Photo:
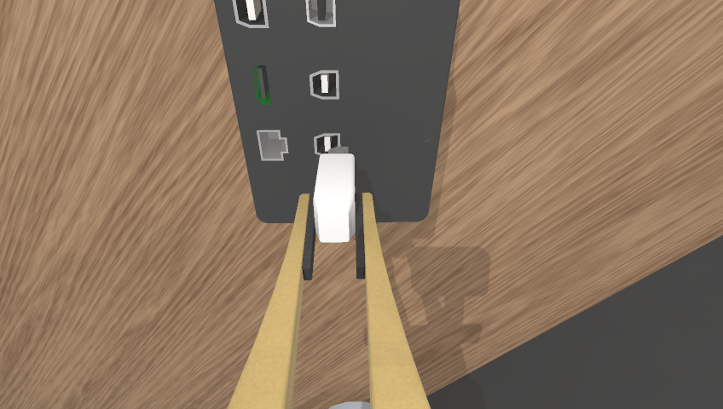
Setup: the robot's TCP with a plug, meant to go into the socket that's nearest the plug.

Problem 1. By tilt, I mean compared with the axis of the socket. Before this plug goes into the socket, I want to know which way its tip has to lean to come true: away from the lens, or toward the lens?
Toward the lens
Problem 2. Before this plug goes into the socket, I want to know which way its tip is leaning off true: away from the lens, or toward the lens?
Away from the lens
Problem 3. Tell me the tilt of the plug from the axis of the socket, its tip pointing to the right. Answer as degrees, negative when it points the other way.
1
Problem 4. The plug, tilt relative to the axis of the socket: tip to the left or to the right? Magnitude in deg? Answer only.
Right, 1°
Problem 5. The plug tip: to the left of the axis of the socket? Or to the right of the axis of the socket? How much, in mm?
Right, 4 mm
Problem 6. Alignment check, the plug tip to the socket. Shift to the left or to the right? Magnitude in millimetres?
Left, 4 mm
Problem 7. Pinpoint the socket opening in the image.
(327, 145)
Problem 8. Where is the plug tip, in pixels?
(338, 156)
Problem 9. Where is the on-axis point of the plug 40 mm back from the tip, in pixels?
(334, 215)
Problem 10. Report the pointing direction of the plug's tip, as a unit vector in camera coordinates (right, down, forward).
[-0.01, -0.54, 0.84]
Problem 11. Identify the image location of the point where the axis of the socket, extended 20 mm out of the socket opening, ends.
(325, 176)
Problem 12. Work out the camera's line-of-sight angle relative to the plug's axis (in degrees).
26°
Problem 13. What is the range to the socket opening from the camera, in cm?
16.8 cm
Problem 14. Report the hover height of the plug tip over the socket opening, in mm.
7 mm
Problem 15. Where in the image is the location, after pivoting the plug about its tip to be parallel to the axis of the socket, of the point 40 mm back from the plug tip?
(336, 230)
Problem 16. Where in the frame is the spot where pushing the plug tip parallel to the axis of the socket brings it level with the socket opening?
(338, 146)
